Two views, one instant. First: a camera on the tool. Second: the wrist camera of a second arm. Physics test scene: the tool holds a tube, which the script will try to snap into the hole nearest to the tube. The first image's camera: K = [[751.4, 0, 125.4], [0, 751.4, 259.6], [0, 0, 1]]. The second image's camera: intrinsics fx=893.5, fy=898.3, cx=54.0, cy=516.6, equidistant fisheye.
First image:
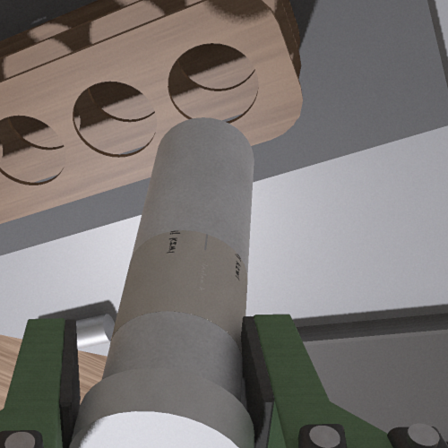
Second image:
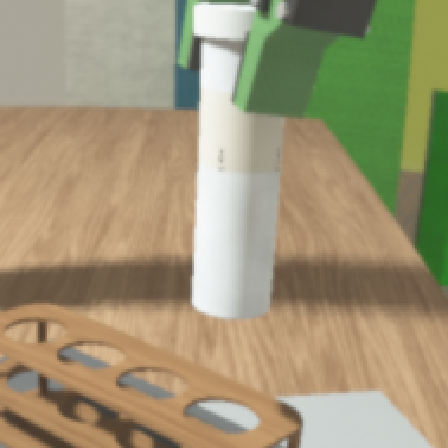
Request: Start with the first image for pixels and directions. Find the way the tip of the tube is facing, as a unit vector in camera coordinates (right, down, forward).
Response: [0.16, -0.63, 0.76]
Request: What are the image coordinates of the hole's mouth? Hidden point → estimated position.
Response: (212, 86)
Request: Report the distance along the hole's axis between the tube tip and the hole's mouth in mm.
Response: 42.5 mm
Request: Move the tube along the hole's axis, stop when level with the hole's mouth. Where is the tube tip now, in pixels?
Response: (215, 87)
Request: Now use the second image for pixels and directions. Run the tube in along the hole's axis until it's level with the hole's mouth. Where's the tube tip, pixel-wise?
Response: (221, 415)
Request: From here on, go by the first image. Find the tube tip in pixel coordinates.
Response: (204, 158)
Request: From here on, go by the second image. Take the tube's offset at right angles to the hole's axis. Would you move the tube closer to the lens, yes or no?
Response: No
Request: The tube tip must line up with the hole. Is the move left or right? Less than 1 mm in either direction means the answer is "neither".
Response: neither
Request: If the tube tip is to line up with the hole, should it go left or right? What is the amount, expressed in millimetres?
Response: Left, 0.2 mm
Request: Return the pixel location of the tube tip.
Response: (230, 306)
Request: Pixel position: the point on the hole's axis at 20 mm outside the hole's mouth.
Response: (225, 364)
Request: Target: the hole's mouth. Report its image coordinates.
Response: (221, 414)
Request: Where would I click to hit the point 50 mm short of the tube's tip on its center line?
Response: (240, 163)
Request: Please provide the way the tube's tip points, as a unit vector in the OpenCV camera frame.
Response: [0.02, 0.82, 0.57]
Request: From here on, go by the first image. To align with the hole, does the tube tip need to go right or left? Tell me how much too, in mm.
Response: Left, 0.9 mm
